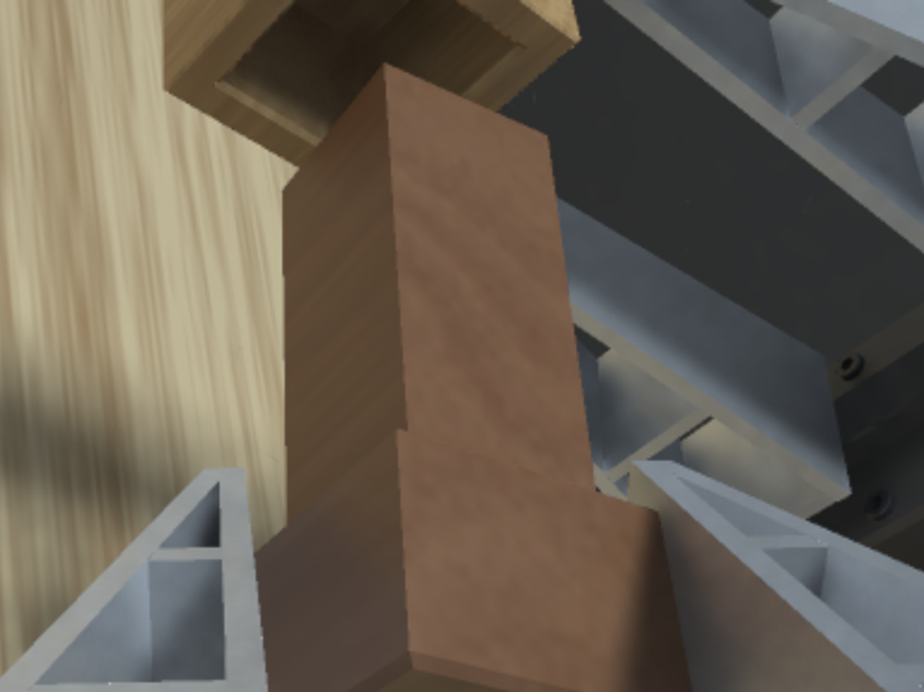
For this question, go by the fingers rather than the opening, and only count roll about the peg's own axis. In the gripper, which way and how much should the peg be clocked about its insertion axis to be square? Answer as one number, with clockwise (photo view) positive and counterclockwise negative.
-28°
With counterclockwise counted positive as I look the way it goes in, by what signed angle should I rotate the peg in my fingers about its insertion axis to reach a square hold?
28°
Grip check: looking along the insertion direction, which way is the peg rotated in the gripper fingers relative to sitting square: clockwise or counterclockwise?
Clockwise
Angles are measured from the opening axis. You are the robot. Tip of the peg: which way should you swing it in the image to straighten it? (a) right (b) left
b
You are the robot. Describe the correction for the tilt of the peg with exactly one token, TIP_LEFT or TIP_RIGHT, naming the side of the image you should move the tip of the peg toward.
TIP_LEFT
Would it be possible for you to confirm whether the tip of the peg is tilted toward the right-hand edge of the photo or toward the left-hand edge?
It is tilted toward the right-hand edge.
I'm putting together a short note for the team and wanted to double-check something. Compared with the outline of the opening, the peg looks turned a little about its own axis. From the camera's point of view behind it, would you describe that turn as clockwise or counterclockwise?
Counterclockwise
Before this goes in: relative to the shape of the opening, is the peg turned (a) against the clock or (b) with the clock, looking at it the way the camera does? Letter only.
a
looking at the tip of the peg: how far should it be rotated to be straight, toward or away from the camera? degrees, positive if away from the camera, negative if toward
+2°
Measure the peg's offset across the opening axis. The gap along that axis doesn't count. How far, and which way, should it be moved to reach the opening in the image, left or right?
3.6 mm left
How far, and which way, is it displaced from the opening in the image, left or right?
3.6 mm right
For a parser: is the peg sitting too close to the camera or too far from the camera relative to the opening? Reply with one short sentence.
It is too far from the camera.
